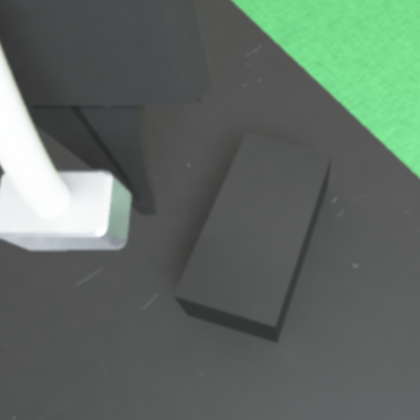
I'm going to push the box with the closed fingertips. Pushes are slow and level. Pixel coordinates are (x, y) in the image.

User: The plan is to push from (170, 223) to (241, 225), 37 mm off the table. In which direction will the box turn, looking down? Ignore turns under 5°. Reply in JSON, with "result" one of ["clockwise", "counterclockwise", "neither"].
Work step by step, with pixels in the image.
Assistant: In the image, it goes mostly right.
The center of mass is at (261, 233). Projected to the push's height, it's at (259, 225).
The push's line passes through the center of mass.
Pushing right, through the center of mass, slides it with almost no turn.
Answer: {"result": "neither"}
